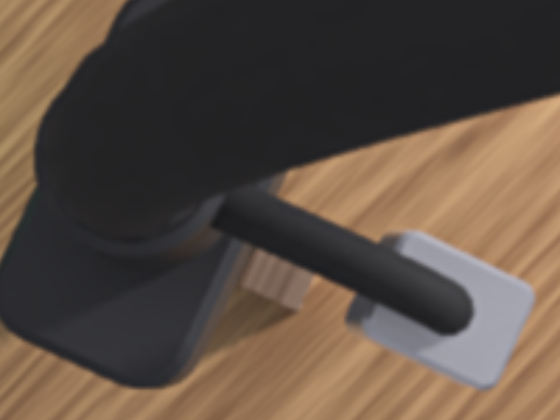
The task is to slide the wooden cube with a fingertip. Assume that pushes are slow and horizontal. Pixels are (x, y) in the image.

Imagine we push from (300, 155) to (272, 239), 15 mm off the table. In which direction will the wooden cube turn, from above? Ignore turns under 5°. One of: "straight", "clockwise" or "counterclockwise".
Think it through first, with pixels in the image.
In the image, it goes mostly down.
The center of mass is at (282, 269).
The push's line passes left of the center of mass.
Pushing down, left of the center of mass, turns it counterclockwise.
Answer: counterclockwise
